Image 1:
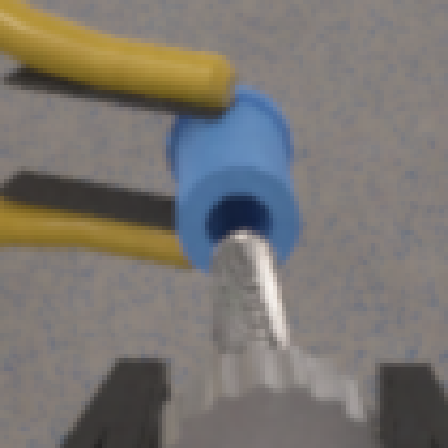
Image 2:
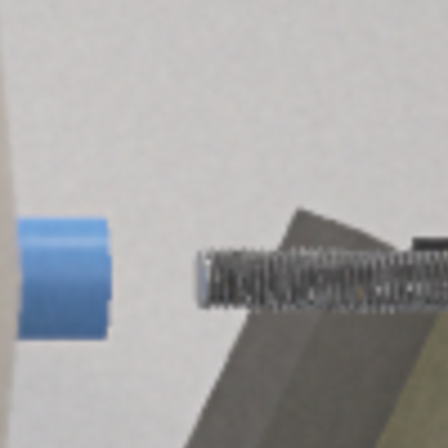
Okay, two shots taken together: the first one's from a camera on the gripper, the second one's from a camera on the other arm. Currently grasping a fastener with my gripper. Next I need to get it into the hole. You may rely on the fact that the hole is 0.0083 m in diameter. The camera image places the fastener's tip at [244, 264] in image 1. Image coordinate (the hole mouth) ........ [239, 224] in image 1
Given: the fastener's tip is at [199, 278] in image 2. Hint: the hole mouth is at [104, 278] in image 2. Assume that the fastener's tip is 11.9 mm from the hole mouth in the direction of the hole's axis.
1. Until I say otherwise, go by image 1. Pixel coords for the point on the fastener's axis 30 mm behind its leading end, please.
[260, 395]
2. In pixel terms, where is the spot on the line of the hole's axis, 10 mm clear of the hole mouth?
[242, 257]
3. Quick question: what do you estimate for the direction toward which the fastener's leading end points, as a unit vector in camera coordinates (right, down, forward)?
[-0.08, -0.23, 0.97]
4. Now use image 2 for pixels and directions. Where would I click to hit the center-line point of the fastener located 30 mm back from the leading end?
[425, 280]
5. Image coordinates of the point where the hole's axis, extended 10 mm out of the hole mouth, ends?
[184, 278]
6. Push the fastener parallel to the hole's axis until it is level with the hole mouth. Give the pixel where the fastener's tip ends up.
[104, 278]
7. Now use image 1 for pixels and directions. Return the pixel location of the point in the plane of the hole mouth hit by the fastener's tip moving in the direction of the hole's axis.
[239, 225]
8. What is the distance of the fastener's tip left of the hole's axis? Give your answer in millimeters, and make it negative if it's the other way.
0.0
